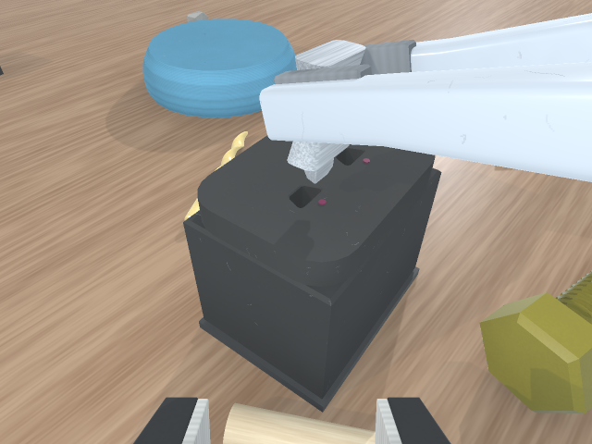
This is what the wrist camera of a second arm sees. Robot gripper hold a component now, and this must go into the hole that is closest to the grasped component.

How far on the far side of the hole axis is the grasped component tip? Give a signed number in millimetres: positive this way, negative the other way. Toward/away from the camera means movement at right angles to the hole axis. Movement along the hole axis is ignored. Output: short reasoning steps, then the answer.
Lower end at [316, 176], hole at [303, 194]
Gap along the axis ≈ 6.9 mm
Pushed straight in, it lands at [315, 197]
Its miss has a component of 2.2 px toward the camera
Scale that way ≈ 2.33 px/mm
Offset = 2.2 / 2.33 = 0.9 mm
=> -0.9

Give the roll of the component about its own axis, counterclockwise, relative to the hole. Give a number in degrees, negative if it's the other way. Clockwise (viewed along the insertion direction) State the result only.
2

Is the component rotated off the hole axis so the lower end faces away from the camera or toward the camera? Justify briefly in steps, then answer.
If it were straight, the component would be seen about 54° from end-on
It's seen about 58° from end-on
Its back end leans 58 - 54 = 4° away from the camera, so its lower end points toward the camera
=> toward
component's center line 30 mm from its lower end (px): [331, 59]
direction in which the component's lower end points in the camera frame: [-0.08, 0.79, 0.61]
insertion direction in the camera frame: [-0.01, 0.74, 0.67]
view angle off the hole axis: 51°
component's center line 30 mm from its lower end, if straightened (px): [321, 63]
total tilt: 6°
